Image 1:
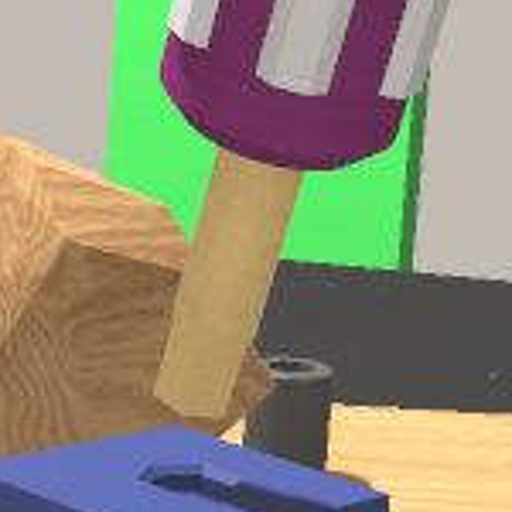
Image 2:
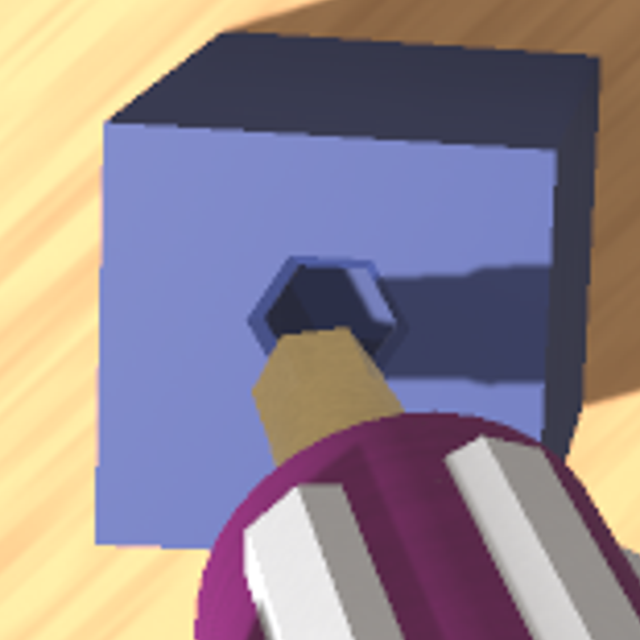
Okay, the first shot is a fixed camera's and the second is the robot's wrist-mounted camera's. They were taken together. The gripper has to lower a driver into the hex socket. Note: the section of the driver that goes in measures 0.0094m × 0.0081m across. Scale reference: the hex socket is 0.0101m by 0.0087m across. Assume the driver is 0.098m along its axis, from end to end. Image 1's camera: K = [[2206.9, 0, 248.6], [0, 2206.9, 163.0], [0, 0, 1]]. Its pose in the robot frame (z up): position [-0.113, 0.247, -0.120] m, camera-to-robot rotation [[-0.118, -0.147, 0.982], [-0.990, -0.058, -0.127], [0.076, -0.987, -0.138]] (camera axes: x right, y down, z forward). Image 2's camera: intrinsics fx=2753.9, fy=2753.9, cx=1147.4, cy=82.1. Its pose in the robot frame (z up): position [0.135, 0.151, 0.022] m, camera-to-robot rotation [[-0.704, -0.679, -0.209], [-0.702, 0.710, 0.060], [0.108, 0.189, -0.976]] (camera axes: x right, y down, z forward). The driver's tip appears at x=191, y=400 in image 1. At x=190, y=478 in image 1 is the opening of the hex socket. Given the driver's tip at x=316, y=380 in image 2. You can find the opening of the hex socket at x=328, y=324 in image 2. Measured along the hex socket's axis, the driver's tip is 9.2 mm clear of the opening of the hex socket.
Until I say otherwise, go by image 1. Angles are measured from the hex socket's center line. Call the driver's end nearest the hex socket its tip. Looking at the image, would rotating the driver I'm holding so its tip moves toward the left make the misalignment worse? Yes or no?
Yes

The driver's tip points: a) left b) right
a

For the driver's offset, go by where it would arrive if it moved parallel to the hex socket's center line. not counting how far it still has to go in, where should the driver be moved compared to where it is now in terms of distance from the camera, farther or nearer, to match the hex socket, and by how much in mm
farther, 2 mm

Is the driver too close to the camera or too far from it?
Too close

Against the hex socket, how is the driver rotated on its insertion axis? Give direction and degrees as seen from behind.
Anticlockwise 5°

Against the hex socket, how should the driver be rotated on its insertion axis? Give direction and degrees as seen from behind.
Clockwise 5°

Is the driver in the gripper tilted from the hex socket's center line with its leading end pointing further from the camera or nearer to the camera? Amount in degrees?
17° further

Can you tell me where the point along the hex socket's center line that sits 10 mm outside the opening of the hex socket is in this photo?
x=197, y=390

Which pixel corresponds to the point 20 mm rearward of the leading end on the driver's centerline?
x=237, y=242

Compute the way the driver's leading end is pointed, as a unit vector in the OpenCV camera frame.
[-0.25, 0.88, 0.41]

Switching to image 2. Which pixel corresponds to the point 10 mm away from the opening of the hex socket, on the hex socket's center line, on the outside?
x=303, y=362

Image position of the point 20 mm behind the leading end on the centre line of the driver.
x=362, y=490

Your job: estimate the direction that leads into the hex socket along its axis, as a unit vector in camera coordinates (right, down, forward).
[-0.11, -0.19, 0.98]

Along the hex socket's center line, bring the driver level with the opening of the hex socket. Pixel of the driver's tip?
x=338, y=344

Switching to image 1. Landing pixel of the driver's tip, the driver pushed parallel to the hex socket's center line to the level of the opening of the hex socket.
x=185, y=481

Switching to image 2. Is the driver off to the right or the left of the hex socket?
It's off to the right.

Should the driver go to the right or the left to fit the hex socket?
It should go to the left.
